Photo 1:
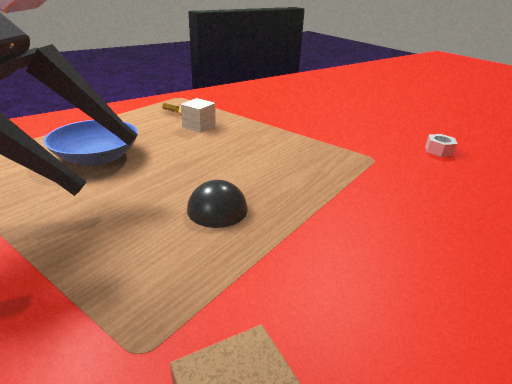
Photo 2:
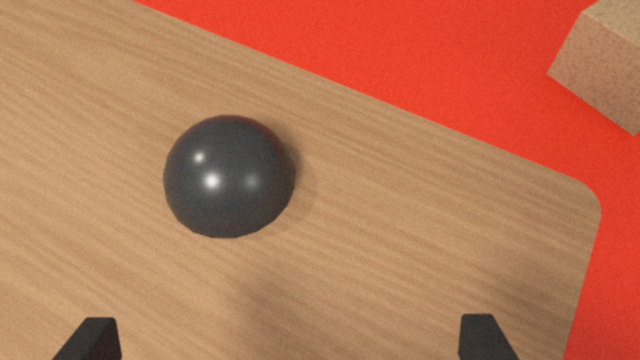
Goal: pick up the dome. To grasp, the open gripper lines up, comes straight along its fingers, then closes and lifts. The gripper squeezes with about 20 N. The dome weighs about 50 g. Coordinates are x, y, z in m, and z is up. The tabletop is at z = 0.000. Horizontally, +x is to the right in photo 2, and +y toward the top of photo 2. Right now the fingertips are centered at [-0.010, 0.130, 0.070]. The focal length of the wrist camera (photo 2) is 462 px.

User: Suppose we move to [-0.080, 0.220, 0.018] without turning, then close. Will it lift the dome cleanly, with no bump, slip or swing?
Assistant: No.

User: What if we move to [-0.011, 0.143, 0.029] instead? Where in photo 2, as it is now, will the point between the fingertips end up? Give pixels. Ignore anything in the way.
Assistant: [294, 326]

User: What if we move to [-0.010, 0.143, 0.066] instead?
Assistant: [291, 294]
